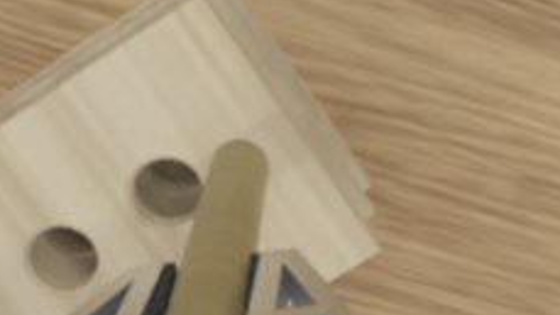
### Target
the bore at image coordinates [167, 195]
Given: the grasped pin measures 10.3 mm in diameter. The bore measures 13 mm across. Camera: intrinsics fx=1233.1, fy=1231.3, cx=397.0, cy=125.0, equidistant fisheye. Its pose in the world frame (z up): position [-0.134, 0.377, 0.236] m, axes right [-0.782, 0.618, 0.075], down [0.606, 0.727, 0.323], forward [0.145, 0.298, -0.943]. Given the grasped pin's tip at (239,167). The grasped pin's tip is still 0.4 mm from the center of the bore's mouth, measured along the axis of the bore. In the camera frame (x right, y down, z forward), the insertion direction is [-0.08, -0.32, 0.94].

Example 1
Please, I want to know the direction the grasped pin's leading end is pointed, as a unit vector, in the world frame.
[0.01, 0.05, -1.00]

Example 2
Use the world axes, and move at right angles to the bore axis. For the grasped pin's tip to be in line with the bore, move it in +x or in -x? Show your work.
Move right ≈ -11.5 mm, along [-0.62, 0.79, 0.00]
Move away from the camera ≈ 7.9 mm, along [0.79, 0.62, 0.00]
x: -11.5 × -0.62 + 7.9 × 0.79 = 13.4 mm
Answer: +x

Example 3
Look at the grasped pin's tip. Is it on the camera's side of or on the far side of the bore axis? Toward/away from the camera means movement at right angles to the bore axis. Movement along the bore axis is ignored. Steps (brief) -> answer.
Leading end at (239,167), bore at (167,195)
Gap along the axis ≈ 0.4 mm
Pushed straight in, it lands at (239,166)
Its miss has a component of 41.9 px towards the camera
Scale that way ≈ 5.3 px/mm
Offset = 41.9 / 5.3 = 7.9 mm
Answer: Camera's side

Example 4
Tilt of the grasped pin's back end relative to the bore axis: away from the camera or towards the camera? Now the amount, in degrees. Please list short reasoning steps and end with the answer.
If it were straight, the grasped pin would be seen about 21° from end-on
It's seen about 19° from end-on
Its back end leans 21 - 19 = 2° towards the camera, so its leading end points away from the camera
Answer: Towards, 2°

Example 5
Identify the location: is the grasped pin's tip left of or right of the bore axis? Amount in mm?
Right, 11.5 mm

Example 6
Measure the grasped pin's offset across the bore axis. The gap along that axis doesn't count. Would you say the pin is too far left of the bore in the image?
No

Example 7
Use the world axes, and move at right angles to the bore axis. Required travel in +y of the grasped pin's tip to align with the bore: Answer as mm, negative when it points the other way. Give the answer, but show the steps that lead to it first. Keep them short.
Move right ≈ -11.5 mm, along [-0.62, 0.79, 0.00]
Move away from the camera ≈ 7.9 mm, along [0.79, 0.62, 0.00]
y: -11.5 × 0.79 + 7.9 × 0.62 = -4.2 mm
Answer: -4.2

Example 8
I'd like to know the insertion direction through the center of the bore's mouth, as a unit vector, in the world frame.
[0.00, 0.00, -1.00]

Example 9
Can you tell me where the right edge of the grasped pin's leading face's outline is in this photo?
(268,173)

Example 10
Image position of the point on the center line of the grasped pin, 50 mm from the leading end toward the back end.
(214,284)

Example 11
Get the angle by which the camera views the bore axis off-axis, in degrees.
23°

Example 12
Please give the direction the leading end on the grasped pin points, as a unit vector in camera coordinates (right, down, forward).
[-0.05, -0.28, 0.96]

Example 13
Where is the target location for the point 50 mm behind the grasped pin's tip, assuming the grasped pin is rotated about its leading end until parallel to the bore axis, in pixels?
(224,298)
